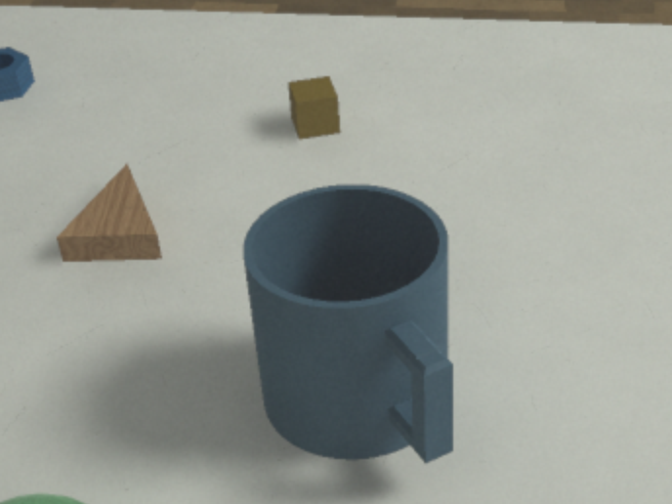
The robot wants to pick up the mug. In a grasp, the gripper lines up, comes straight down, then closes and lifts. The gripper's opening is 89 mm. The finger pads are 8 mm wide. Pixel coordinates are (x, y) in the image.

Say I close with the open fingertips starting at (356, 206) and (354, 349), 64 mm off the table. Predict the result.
It's held firmly, and lifts cleanly.
